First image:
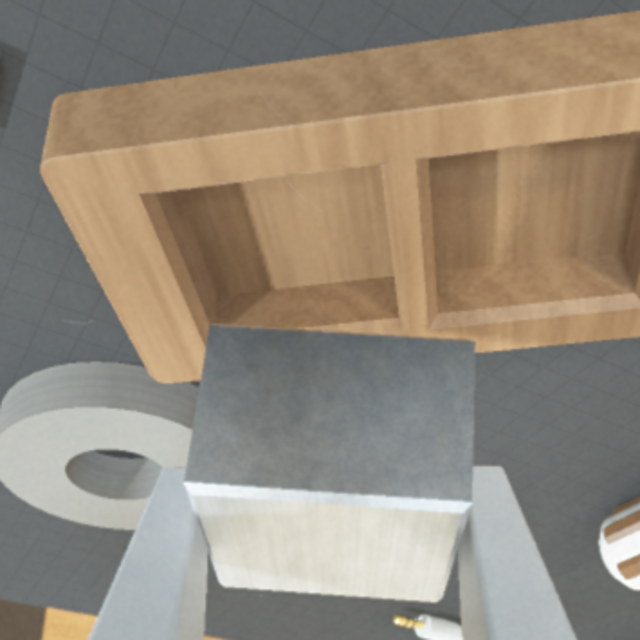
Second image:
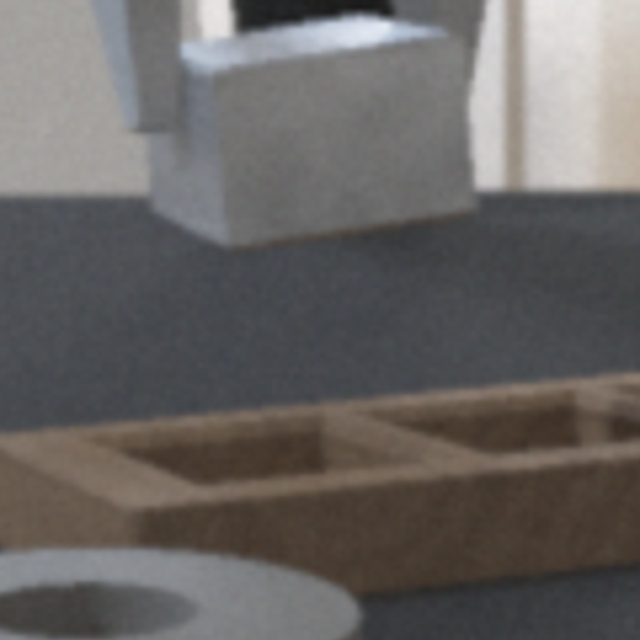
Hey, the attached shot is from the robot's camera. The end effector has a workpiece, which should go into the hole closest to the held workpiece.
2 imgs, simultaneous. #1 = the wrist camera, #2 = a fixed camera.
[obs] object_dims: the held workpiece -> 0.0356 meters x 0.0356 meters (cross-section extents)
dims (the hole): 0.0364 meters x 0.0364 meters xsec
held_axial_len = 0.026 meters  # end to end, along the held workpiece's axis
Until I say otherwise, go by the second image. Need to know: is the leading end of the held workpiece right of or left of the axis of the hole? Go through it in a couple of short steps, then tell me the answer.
Leading end at [308, 217], hole at [267, 447]
Gap along the axis ≈ 32.1 mm
Pushed straight in, it lands at [311, 435]
Its miss has a component of 44.5 px right
Scale that way ≈ 7.08 px/mm
Offset = 44.5 / 7.08 = 6.3 mm
Answer: Right
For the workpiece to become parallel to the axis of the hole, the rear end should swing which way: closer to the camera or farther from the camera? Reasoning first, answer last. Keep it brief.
If it were straight, the workpiece would be seen about 84° from end-on
It's seen about 79° from end-on
Its rear end leans 84 - 79 = 5° closer to the camera, so its leading end points farther from the camera
Answer: Farther
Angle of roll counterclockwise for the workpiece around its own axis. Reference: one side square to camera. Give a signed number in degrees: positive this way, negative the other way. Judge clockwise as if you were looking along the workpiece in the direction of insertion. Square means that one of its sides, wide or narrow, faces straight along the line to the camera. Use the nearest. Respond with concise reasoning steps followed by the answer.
Across its leading end, its midline runs from [195, 234] to [419, 200]
Square to the camera, that would run from [190, 227] to [428, 206]
So it's rolled about 19° counterclockwise
Answer: 19
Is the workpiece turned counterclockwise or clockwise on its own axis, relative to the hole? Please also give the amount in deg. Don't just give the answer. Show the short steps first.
Across its leading end, its midline runs from [195, 234] to [419, 200]
Matched to the hole, that would run from [201, 236] to [411, 198]
So it's rolled about 8° clockwise
Answer: 8 degrees clockwise
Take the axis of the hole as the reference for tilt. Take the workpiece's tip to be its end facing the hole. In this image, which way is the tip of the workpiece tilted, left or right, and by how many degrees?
Right, 4 degrees
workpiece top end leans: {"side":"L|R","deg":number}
{"side":"L","deg":4}
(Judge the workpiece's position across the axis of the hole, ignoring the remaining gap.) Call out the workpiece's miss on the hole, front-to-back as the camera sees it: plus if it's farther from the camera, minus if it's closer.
+9.1 mm
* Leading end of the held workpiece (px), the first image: [342, 398]
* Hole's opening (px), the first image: [288, 269]
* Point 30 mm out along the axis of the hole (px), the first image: [285, 412]
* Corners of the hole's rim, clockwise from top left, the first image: [154, 201], [381, 173], [399, 325], [214, 345]
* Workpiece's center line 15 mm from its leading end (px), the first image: [334, 486]
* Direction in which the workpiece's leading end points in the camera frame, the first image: [0.08, -0.91, 0.40]
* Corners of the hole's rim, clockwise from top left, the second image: [98, 438], [320, 416], [448, 457], [206, 482]
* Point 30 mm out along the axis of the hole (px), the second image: [263, 239]
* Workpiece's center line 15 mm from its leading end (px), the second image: [299, 114]
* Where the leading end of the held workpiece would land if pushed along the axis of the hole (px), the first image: [339, 241]
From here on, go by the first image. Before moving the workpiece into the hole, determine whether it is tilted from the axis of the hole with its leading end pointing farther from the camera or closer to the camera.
Closer
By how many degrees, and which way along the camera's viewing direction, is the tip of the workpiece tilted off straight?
3° toward the camera
